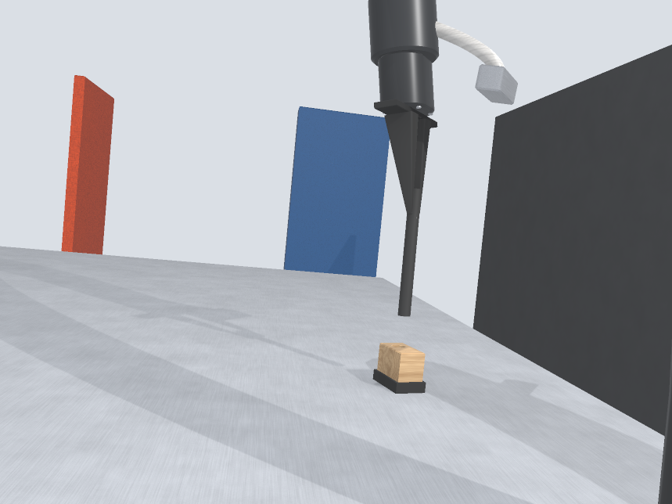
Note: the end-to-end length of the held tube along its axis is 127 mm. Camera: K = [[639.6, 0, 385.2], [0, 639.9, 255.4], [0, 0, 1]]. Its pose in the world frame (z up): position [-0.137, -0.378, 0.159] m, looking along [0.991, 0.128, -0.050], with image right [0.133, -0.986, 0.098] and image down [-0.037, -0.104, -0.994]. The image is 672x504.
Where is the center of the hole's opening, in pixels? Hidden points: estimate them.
x=398, y=346
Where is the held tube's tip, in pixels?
x=404, y=315
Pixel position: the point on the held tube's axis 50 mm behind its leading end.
x=408, y=266
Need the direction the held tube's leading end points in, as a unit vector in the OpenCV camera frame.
[-0.09, 1.00, -0.01]
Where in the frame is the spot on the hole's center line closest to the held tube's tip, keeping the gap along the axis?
x=401, y=315
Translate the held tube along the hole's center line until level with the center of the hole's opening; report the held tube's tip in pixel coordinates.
x=400, y=346
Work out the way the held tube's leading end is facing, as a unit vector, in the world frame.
[-0.06, -0.02, -1.00]
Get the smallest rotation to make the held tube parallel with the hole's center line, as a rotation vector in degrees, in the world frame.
[1, -3, 0]
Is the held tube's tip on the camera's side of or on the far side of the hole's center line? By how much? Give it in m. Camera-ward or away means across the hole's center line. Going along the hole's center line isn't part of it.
Unclear from this view: somewhere between 0.0110 m to the camera's side and 0.0110 m to the far side. I'd look again from closer, or from another side.
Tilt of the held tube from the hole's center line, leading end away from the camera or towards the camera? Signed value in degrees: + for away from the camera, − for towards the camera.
-3
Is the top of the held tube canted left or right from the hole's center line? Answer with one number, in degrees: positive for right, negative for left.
-1
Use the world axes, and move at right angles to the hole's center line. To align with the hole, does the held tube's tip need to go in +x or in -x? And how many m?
Hard to tell from this view: somewhere between 0.0160 m -x and 0.0040 m +x. I'd look again from closer, or from another side.
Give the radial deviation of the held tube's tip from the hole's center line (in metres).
0.0027 m
